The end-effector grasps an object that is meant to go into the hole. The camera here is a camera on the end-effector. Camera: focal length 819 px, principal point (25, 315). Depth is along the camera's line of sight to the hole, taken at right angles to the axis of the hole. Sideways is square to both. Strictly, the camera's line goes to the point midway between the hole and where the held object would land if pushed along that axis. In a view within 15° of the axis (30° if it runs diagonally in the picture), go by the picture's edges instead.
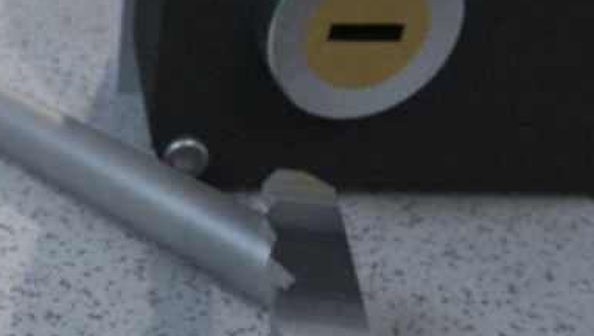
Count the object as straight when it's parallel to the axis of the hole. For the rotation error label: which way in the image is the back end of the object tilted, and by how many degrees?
Left, 5.9°

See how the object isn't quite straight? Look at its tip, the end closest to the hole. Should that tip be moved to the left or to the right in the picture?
Left

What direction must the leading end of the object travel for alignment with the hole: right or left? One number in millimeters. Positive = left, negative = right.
-14.7

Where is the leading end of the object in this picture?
(288, 178)

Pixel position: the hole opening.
(365, 32)

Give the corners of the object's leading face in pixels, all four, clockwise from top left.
(278, 169), (302, 171), (298, 186), (274, 184)

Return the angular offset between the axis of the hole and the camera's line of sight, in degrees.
27.9°

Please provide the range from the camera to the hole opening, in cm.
11.3 cm

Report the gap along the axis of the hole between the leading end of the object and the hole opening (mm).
20.1 mm

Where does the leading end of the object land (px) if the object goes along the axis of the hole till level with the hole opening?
(255, 98)

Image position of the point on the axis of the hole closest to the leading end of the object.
(421, 105)

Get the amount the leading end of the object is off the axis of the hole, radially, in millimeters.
14.7 mm
